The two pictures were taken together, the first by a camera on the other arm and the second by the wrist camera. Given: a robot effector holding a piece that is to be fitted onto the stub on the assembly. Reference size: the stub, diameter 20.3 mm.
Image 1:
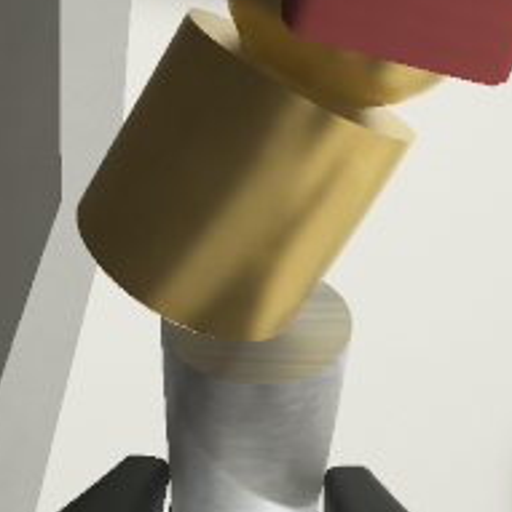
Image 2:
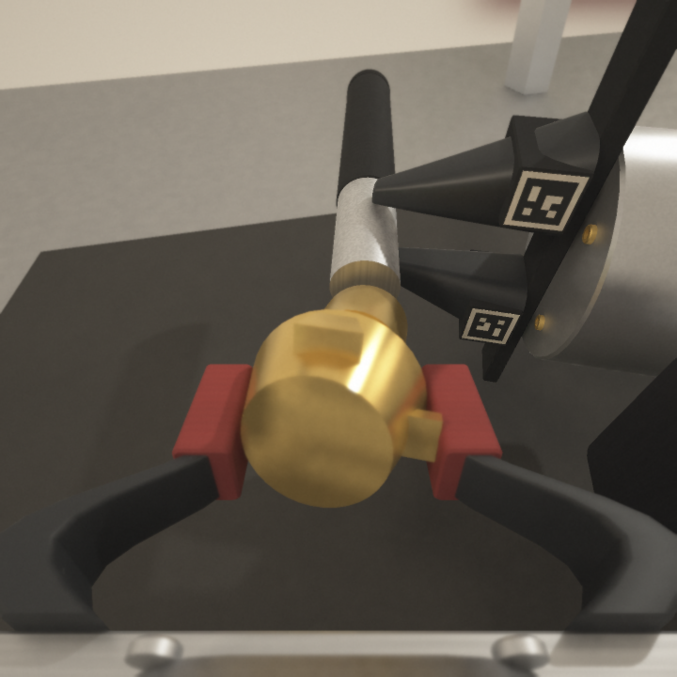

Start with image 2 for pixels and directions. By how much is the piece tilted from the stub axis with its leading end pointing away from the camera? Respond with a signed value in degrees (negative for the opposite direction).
28

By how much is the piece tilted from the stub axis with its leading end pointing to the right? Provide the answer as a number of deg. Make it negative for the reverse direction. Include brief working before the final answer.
Leading end at [364, 326]
50 mm back along its center line: [324, 421]
If it were straight, that would be at [361, 503]
The difference has a component of 35.4 px to the left
At about 5.15 px/mm, that's 35.4 / 5.15 = 6.9 mm
Its back end leans asin(6.9 / 50) = 8° that way, so its leading end points to the right
Answer: 8

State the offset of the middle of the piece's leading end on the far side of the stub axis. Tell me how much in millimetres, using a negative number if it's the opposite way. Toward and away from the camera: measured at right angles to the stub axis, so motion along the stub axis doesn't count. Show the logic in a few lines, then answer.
Image 2: leading end at [364, 326], stub at [364, 288]
Image 1: leading end at [186, 260], stub at [256, 317]
Let g be the gap along the axis, d the offset away from image 2's camera, and s the offset to the right in image 2
s ≈ 0.2 mm
In image 2 it looks 10.8 mm out along the axis: 0.68 g + 0.73 d = 10.8
In image 1 it looks -7.3 mm across the axis (right is positive): -1.0 d + 0.04 s = -7.3
Solving: g = 8.0 mm, d = 7.3 mm
Answer: 7.3

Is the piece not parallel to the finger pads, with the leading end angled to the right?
yes

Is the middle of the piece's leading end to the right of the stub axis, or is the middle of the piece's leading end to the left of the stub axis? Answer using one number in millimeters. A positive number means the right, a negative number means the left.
0.2
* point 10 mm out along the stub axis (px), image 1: [260, 246]
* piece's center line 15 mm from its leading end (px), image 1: [261, 142]
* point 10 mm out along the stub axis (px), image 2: [364, 313]
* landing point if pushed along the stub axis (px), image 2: [365, 306]
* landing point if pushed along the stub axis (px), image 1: [187, 316]
